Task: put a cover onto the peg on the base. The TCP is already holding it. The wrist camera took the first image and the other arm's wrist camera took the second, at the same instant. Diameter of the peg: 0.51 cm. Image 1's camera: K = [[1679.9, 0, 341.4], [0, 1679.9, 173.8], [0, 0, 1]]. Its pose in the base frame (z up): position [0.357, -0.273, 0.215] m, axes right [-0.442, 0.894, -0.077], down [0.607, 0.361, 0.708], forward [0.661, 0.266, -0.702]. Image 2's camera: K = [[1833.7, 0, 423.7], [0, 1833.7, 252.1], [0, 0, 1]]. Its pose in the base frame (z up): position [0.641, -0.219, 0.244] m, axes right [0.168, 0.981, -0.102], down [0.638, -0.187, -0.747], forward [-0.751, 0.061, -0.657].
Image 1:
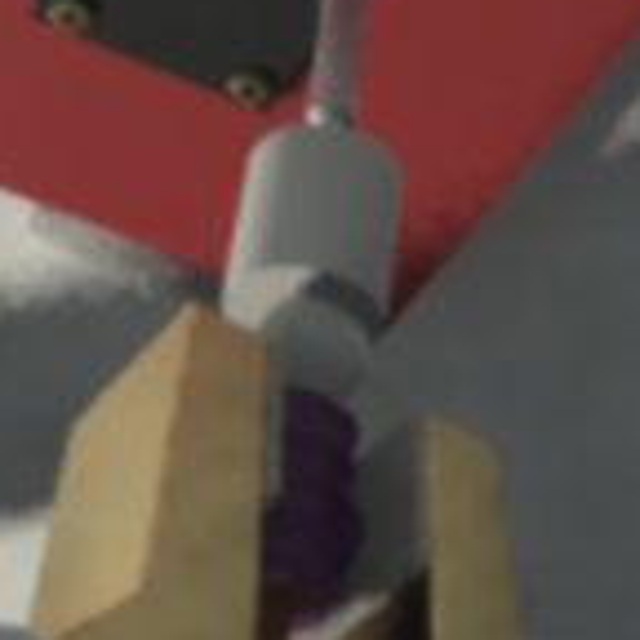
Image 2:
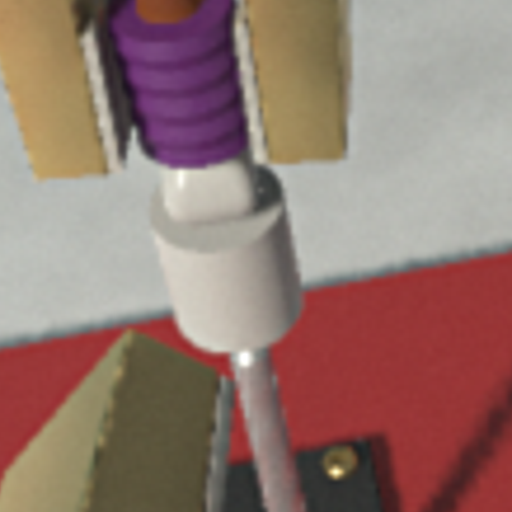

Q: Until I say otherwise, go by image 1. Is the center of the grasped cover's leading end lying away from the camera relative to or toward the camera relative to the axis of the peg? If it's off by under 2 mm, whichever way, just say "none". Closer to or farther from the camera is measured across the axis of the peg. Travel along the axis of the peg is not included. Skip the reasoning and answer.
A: none

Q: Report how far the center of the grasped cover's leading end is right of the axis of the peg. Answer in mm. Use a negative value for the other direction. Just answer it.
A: 0.1

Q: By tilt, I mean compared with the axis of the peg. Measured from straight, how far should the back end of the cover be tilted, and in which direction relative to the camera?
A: 6°, toward the camera

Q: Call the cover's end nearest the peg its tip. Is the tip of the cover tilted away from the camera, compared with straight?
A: No
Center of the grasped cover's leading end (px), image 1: (326, 171)
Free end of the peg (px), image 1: (330, 128)
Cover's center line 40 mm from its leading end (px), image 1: (269, 520)
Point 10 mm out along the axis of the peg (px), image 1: (322, 196)
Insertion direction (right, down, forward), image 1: [0.08, -0.71, 0.70]
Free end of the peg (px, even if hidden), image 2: (248, 343)
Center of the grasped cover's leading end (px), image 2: (240, 305)
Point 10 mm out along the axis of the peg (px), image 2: (234, 284)
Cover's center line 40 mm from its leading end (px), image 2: (182, 58)
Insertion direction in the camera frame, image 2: [0.10, 0.75, 0.66]
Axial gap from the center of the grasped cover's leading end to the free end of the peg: 6.4 mm
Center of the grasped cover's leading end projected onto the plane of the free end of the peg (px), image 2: (248, 342)
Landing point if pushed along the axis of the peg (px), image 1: (331, 128)

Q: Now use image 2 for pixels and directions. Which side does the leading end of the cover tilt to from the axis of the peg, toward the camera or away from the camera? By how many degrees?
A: Away, 6 degrees

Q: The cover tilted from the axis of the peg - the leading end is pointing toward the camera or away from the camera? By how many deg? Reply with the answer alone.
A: Away, 6 degrees
